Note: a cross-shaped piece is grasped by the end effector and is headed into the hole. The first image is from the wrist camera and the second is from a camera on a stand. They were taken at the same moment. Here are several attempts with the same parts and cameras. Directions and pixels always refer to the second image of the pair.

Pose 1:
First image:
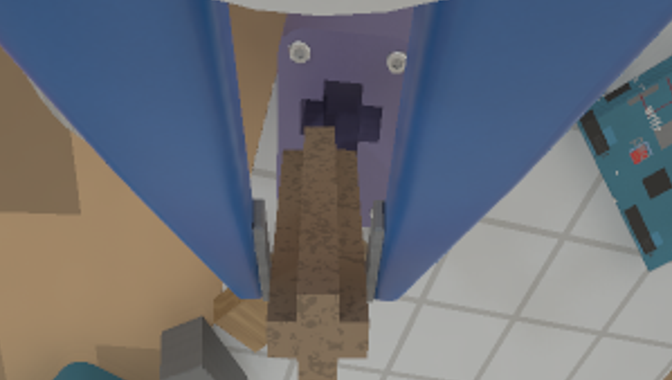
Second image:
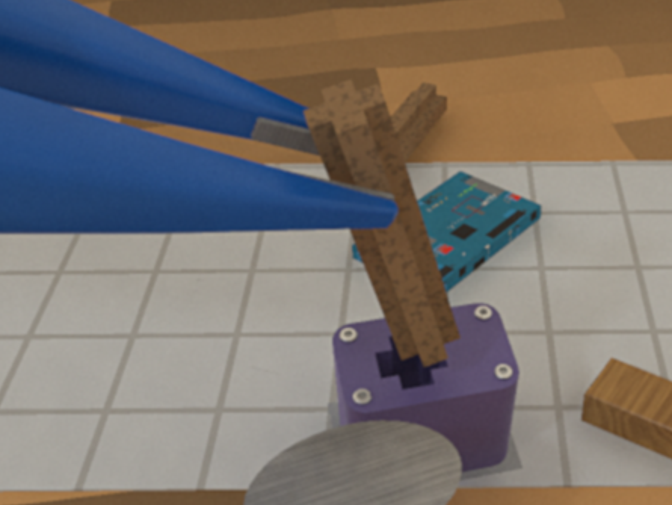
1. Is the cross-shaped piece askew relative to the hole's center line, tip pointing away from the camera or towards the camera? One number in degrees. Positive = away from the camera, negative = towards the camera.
-2

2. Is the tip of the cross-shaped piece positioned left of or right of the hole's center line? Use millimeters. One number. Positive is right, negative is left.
5

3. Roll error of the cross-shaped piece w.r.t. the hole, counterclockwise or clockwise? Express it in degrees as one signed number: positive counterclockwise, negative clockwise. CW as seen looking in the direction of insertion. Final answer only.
3

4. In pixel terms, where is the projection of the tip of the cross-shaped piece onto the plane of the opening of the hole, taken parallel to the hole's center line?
[427, 367]

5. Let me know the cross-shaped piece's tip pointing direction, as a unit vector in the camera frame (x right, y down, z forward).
[0.21, 0.63, 0.75]

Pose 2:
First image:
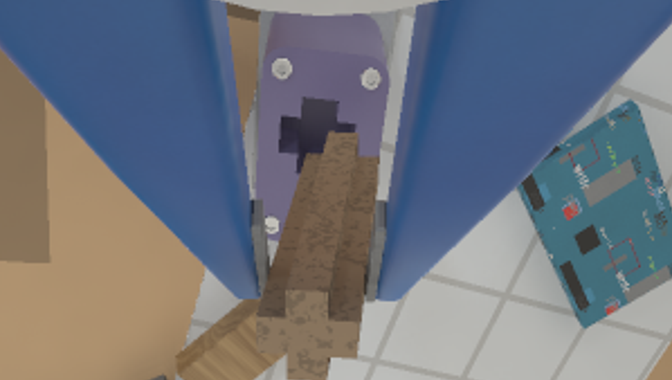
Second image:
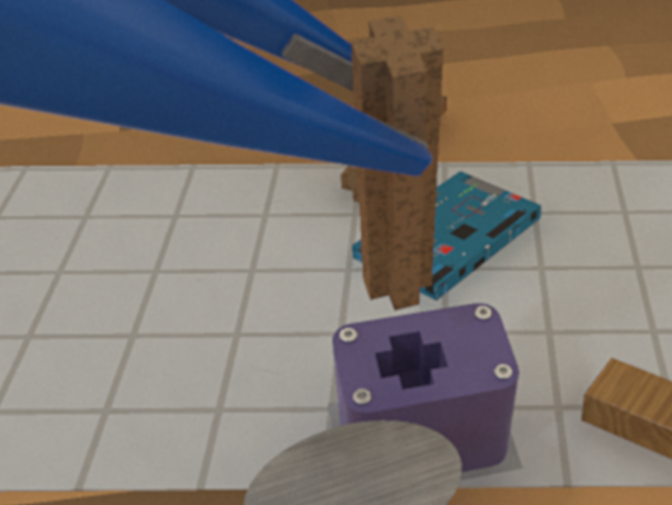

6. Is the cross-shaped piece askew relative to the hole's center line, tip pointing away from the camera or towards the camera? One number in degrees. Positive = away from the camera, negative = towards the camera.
5

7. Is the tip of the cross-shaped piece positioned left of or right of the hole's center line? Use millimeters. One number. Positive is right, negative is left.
-4

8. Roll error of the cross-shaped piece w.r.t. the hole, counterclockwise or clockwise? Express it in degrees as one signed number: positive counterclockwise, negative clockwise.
5

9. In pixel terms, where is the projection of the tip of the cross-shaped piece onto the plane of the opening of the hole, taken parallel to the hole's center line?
[398, 344]

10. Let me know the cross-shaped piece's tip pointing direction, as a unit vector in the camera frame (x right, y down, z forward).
[-0.04, 0.54, 0.84]

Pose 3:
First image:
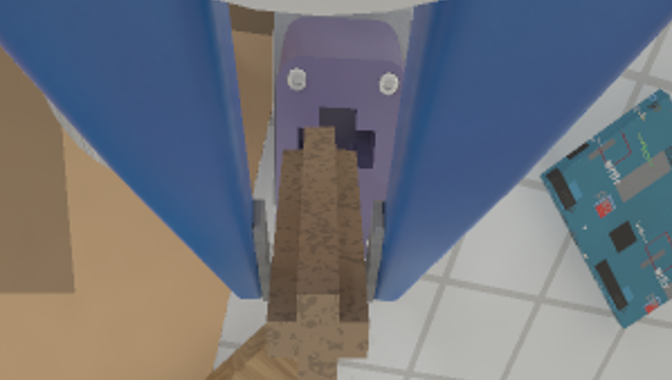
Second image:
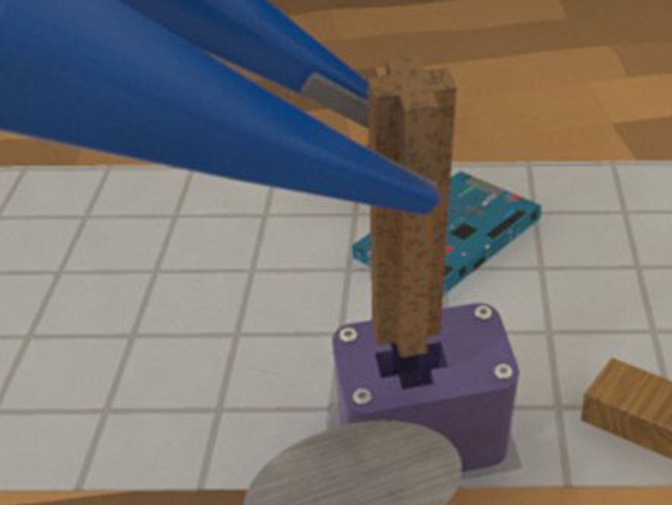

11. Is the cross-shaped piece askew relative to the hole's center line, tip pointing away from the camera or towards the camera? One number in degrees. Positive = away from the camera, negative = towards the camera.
-1

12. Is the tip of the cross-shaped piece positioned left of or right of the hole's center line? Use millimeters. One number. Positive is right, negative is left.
-2

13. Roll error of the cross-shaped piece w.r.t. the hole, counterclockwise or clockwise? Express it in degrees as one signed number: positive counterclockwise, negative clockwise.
2

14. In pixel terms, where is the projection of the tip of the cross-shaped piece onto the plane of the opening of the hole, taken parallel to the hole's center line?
[406, 372]

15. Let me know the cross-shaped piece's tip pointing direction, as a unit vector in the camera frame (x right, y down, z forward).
[-0.05, 0.63, 0.78]

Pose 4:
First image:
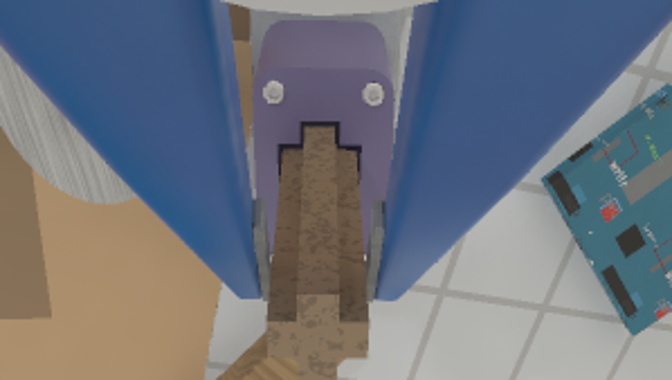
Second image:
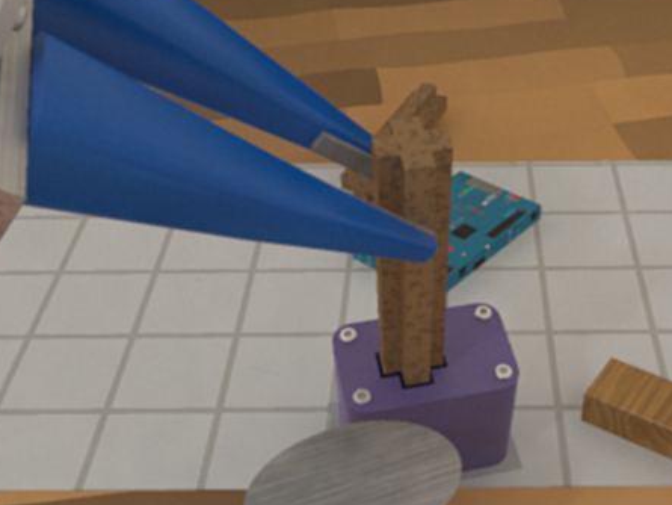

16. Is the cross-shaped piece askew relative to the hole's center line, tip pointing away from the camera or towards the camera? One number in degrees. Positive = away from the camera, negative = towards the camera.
0

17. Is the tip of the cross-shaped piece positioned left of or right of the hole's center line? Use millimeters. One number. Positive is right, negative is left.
0

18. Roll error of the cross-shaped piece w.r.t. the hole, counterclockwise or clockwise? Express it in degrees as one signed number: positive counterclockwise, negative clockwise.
0

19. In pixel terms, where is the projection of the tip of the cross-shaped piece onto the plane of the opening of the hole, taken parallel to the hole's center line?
[411, 359]

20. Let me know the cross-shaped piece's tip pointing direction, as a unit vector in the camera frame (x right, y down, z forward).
[-0.03, 0.62, 0.78]

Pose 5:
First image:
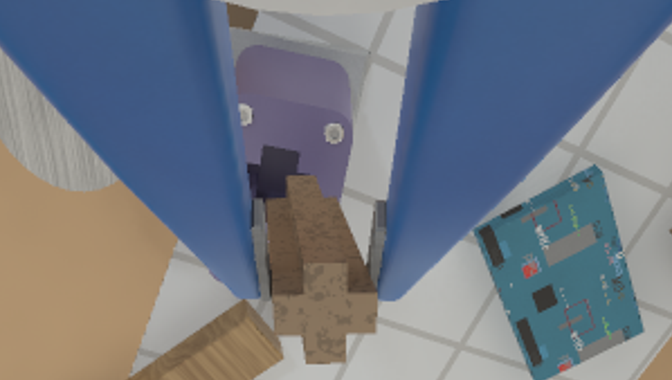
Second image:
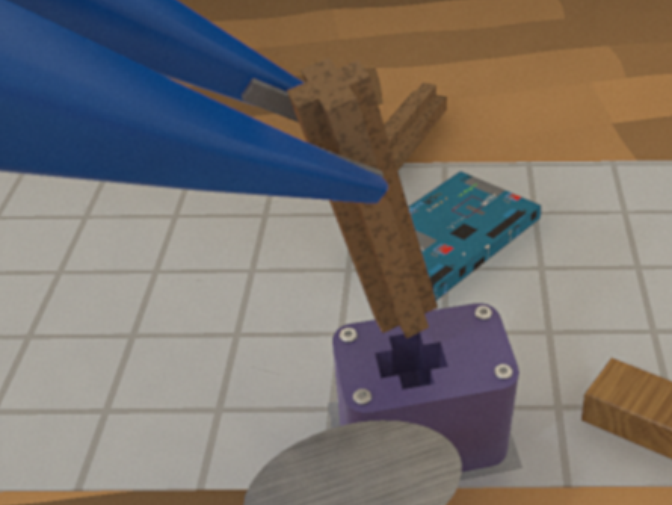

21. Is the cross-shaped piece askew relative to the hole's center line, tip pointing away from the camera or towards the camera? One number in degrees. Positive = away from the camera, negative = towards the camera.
1

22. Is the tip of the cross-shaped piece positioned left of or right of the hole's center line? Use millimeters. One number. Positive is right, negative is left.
-2

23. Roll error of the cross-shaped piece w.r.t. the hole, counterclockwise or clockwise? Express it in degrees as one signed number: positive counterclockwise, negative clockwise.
11

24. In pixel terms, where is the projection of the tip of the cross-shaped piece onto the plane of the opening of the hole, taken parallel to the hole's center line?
[405, 341]

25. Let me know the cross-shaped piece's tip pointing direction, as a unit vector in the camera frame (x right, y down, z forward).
[0.18, 0.60, 0.78]

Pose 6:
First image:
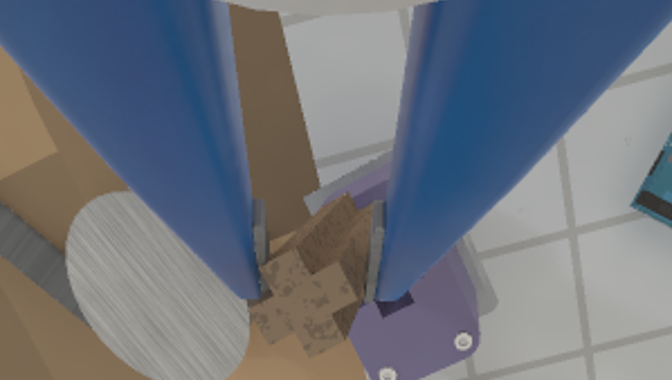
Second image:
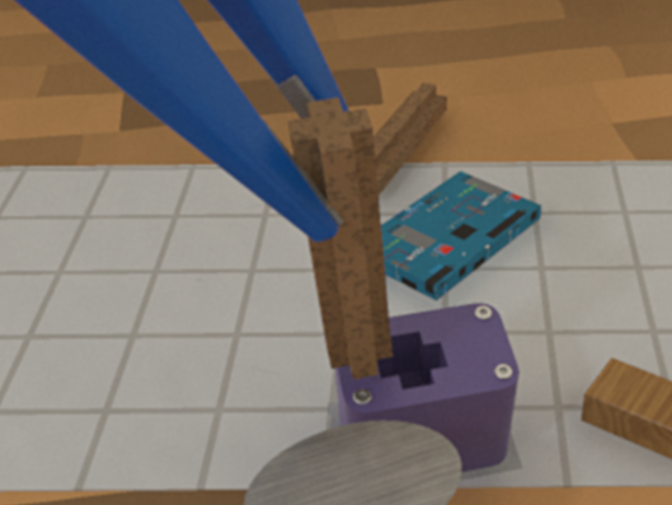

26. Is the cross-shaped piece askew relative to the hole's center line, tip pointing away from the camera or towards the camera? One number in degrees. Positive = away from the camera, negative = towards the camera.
0

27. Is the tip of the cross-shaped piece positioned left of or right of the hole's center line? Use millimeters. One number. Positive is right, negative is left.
-16

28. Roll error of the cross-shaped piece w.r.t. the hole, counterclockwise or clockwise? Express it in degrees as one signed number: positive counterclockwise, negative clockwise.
1

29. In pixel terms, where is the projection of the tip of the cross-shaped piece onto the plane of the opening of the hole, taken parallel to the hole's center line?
[360, 369]

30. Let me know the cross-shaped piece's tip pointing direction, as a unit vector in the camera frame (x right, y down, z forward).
[0.01, 0.62, 0.78]
